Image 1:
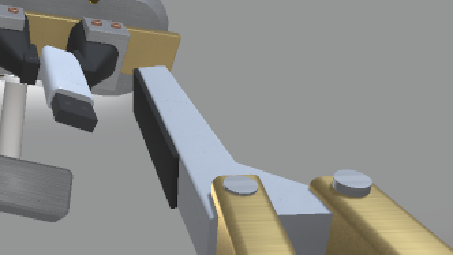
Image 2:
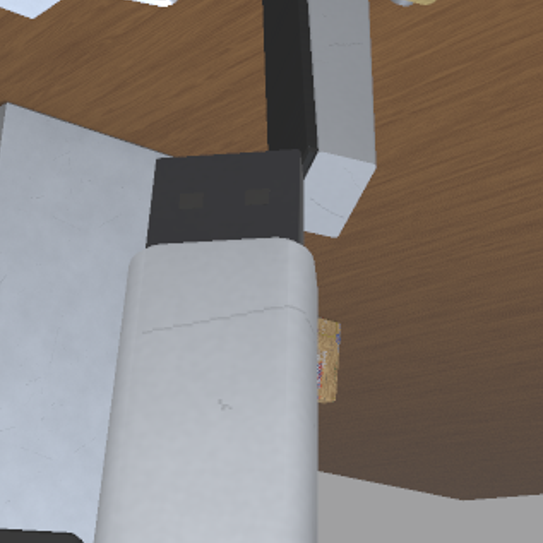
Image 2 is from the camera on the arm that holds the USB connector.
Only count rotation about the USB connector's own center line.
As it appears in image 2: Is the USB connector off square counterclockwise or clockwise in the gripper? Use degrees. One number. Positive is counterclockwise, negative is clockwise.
9.7
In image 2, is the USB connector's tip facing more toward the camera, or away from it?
Away
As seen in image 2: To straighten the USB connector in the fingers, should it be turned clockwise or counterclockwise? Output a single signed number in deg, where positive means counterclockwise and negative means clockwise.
-9.7
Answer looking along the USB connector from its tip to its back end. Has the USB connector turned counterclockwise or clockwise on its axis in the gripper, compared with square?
Clockwise
